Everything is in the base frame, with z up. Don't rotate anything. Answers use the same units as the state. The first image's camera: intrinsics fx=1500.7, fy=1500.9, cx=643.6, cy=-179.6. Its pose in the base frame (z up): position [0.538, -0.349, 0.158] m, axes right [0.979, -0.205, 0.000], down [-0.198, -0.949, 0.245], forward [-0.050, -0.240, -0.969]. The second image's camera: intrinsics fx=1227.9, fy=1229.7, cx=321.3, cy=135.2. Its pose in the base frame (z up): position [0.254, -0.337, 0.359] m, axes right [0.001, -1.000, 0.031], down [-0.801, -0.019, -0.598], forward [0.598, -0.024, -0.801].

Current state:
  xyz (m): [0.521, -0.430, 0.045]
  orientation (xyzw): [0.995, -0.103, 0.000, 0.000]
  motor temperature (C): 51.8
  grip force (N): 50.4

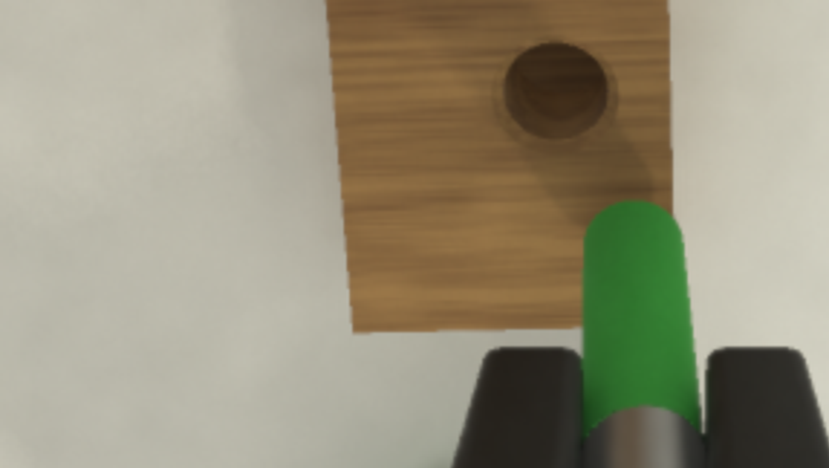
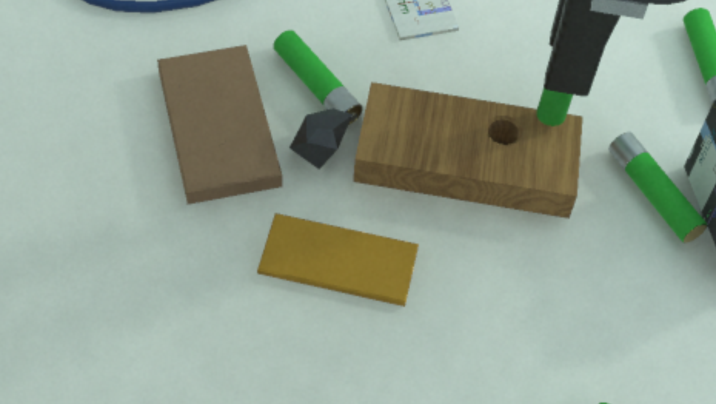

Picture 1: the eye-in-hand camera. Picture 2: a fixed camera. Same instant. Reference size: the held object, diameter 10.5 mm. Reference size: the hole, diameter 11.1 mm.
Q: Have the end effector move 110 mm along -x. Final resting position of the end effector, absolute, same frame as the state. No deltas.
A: [0.411, -0.430, 0.045]
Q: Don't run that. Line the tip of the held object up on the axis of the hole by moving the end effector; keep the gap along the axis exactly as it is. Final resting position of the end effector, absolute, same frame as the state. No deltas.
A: [0.516, -0.413, 0.045]
